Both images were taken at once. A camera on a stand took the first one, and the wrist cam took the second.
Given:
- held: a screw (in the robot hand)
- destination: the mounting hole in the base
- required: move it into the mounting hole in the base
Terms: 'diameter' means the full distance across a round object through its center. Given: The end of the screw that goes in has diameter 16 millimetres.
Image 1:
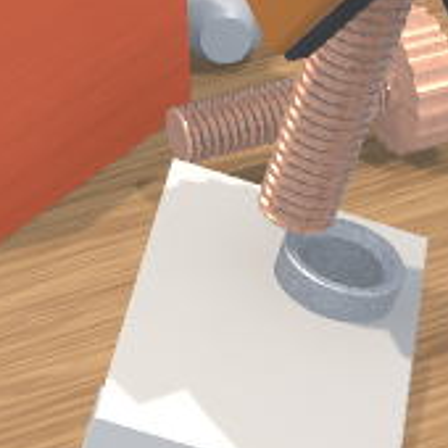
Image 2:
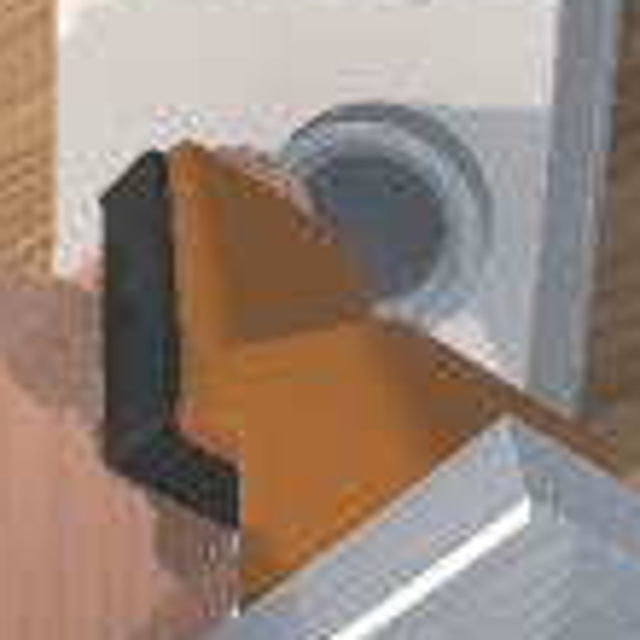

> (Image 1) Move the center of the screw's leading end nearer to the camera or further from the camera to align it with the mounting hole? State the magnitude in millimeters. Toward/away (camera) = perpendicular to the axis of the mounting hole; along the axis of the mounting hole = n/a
1 mm nearer
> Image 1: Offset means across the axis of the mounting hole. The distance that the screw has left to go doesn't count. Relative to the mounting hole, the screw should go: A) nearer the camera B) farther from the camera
A
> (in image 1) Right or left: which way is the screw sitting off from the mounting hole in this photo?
left
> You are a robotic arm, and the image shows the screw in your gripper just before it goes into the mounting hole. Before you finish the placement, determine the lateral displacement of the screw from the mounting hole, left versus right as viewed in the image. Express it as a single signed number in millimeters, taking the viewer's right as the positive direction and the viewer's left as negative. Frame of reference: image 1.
-12 mm
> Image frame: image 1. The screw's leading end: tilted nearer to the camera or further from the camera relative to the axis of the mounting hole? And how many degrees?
0°
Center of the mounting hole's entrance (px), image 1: (345, 254)
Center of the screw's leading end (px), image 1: (295, 211)
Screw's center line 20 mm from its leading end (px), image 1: (324, 126)
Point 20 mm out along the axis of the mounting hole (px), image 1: (376, 170)
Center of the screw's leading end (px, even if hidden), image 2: (241, 215)
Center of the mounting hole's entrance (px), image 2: (362, 236)
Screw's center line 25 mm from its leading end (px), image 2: (160, 309)
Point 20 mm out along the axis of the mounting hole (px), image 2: (313, 312)
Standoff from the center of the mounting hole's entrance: 4 mm
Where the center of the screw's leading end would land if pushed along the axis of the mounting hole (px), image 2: (253, 201)
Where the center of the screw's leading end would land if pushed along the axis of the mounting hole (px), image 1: (289, 229)
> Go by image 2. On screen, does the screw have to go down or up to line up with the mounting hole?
Down
